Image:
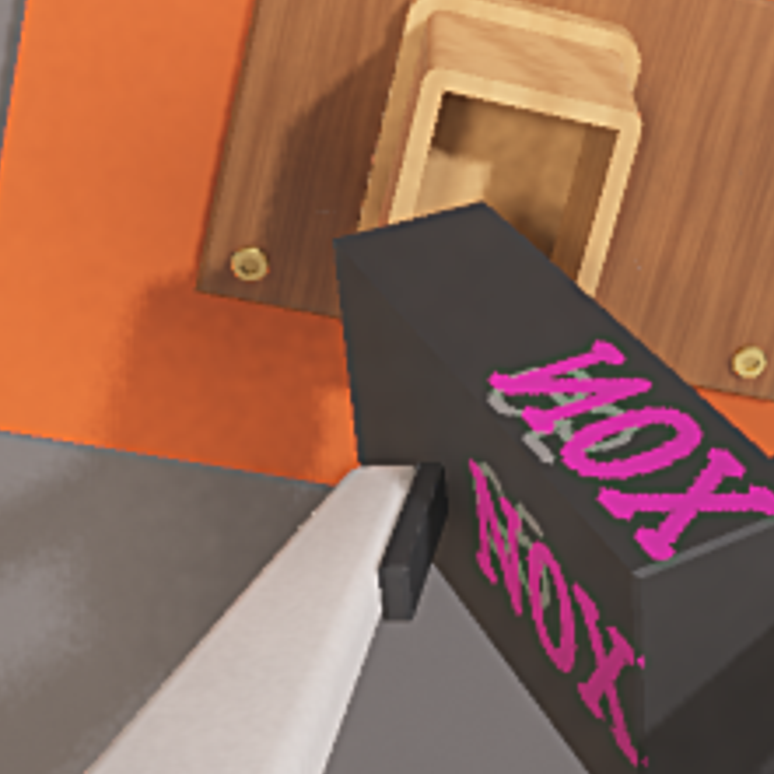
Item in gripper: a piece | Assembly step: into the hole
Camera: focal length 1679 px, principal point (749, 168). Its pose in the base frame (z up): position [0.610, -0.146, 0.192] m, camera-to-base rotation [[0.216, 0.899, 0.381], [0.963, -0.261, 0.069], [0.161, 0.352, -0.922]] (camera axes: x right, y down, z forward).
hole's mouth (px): (499, 235)
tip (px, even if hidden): (417, 330)
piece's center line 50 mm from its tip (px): (678, 618)
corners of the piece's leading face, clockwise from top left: (335, 240), (477, 203), (491, 411), (359, 454)
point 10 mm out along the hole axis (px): (501, 276)
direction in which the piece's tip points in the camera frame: [-0.54, -0.36, 0.76]
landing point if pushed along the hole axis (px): (419, 298)
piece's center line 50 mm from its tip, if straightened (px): (402, 641)
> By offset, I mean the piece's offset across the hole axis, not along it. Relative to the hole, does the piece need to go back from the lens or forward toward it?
Forward toward the lens, 6.9 mm.
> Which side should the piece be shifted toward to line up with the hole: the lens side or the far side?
the lens side
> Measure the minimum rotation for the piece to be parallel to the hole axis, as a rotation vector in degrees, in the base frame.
[22, -9, 0]
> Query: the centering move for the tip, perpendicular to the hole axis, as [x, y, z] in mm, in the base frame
[-4.4, 9.7, 0.0]
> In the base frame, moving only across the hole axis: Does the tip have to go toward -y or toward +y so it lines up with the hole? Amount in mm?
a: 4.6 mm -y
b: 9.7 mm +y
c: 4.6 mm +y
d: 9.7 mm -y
b
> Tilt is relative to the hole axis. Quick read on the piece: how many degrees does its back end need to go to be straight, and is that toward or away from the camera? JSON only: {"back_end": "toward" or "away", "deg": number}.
{"back_end": "toward", "deg": 3.0}
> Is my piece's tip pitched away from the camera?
No.
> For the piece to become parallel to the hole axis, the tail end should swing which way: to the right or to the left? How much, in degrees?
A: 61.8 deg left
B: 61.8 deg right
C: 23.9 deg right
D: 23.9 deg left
D
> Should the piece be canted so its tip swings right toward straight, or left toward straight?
Right
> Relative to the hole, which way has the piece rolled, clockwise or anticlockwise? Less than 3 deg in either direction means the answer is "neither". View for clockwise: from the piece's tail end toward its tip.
anticlockwise
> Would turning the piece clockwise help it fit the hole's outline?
Yes.
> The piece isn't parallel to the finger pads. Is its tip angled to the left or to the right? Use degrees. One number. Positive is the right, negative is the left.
-32.8
